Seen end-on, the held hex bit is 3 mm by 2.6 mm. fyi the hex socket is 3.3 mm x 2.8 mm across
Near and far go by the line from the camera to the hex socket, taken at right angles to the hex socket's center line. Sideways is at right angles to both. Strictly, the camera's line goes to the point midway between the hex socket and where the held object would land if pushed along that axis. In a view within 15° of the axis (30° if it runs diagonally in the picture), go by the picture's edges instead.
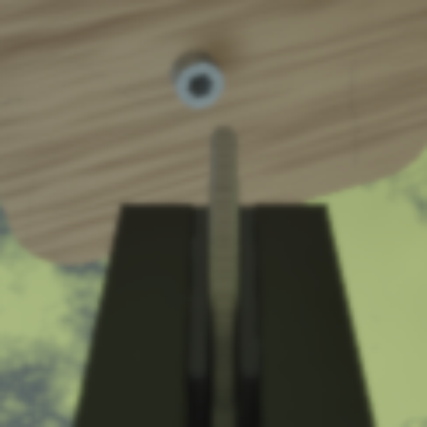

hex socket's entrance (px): (200, 86)
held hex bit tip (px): (223, 135)
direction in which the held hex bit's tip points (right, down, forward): [0.00, -0.64, 0.77]
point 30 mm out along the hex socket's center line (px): (267, 227)
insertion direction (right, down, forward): [-0.23, -0.59, 0.78]
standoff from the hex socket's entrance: 12.0 mm
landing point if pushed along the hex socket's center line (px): (200, 85)

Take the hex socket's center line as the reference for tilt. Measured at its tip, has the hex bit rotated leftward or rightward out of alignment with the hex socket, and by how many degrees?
Rightward, 13°

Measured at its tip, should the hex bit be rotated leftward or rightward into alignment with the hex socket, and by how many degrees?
Leftward, 13°

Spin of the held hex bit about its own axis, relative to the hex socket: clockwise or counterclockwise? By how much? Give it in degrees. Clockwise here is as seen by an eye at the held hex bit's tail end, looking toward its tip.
Hard to tell from this view: somewhere between 22 deg clockwise and 13 deg counterclockwise. A closer look or another angle would help.
